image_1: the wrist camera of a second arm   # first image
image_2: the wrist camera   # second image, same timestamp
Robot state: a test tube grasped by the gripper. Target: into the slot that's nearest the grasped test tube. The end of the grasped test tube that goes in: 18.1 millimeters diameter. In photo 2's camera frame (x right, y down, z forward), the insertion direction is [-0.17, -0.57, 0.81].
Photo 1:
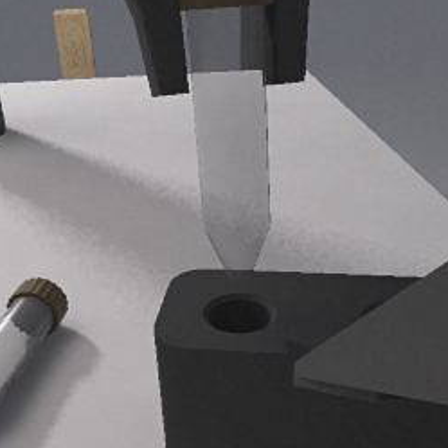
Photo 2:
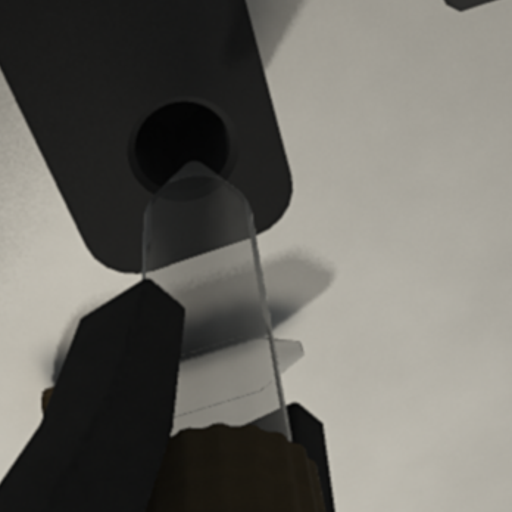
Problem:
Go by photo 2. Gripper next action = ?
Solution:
Swing the test tube's tail end 6 degrees right and 4 degrees towards the camera, pivoting on its tip. Shift the test tube 0.8 mm left. Then slide it straight in.
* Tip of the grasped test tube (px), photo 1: (240, 281)
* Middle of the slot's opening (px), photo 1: (239, 312)
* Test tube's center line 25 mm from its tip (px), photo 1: (235, 194)
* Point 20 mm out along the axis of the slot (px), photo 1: (239, 250)
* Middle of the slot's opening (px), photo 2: (183, 151)
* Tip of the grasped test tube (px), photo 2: (194, 172)
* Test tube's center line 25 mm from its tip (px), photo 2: (200, 255)
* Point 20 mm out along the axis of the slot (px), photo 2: (197, 199)
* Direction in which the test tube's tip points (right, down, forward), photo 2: [-0.08, -0.64, 0.76]
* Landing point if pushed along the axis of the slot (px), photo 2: (187, 148)
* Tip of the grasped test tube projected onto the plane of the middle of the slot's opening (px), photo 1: (240, 313)
